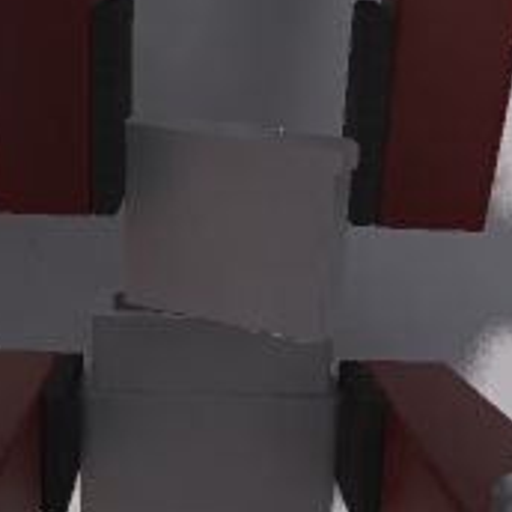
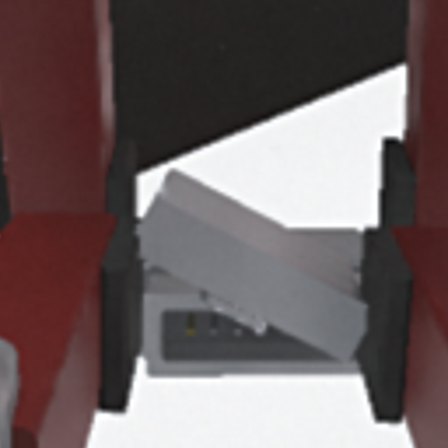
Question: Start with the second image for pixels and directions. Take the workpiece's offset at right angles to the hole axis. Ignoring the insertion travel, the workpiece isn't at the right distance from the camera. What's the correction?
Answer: Move it farther from the camera.

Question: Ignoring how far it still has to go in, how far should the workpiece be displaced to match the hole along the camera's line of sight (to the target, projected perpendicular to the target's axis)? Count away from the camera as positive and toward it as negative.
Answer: +11.7 mm

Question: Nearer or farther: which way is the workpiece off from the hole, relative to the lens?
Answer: Nearer

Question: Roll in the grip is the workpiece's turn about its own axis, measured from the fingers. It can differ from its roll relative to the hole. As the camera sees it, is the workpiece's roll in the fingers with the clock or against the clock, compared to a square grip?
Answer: with the clock

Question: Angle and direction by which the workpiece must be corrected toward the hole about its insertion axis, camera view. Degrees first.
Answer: 28.3° counterclockwise

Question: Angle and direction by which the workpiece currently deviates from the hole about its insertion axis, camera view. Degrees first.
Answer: 28.3° clockwise
